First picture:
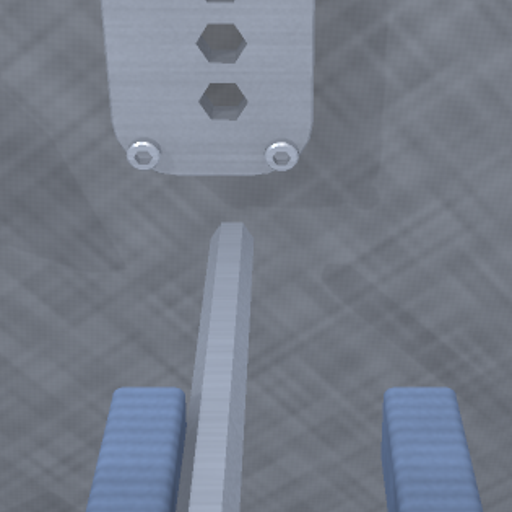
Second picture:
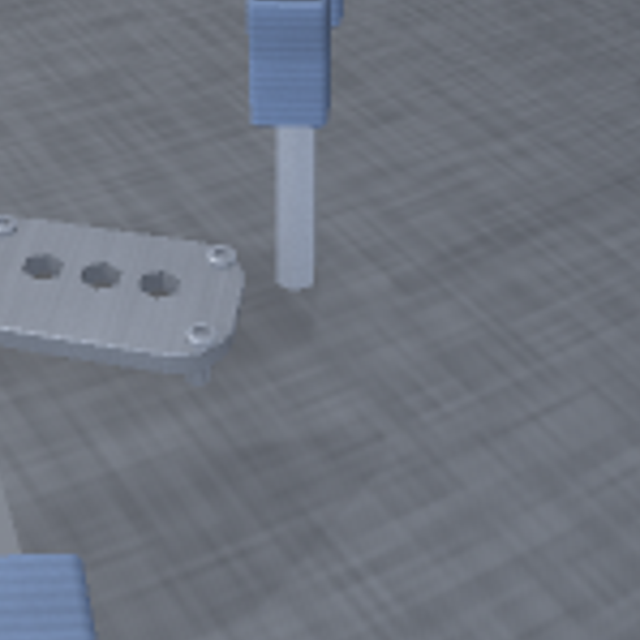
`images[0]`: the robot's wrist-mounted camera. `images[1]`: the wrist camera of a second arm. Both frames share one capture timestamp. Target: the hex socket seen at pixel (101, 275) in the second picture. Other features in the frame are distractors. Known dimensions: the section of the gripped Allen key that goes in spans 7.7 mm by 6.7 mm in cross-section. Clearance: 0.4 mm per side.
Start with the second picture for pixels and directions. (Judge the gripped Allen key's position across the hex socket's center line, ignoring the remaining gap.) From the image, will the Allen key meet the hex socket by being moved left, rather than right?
Yes

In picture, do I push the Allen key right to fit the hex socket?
No

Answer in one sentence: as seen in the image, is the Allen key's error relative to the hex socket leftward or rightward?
Its error is rightward.

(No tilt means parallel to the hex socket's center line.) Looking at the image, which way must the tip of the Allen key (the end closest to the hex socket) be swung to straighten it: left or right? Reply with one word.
left

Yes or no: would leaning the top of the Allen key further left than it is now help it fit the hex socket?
no

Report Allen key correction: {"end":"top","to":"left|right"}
{"end":"top","to":"right"}

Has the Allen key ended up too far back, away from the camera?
No

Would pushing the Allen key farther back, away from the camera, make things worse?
No
